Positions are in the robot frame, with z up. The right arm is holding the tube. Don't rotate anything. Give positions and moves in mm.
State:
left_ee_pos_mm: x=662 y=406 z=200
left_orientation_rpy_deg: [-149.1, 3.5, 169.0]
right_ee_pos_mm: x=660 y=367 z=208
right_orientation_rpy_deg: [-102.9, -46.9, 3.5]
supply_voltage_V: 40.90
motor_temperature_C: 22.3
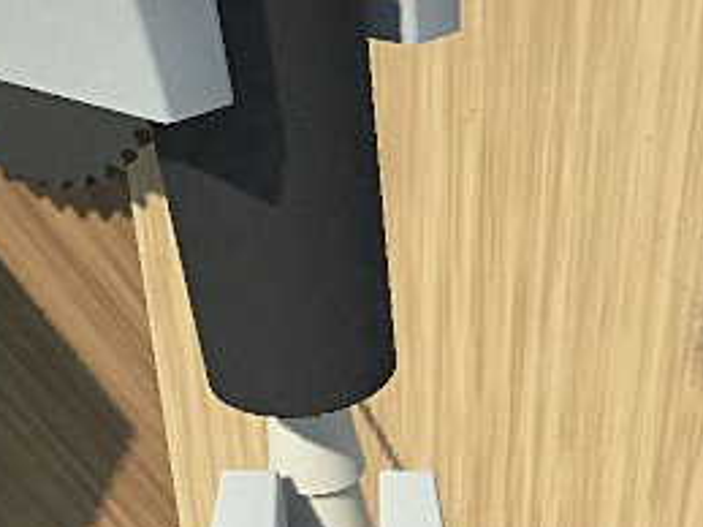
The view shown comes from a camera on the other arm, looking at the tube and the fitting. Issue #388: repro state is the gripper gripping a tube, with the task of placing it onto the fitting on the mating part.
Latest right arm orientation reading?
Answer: [-102.9, -46.9, 3.5]
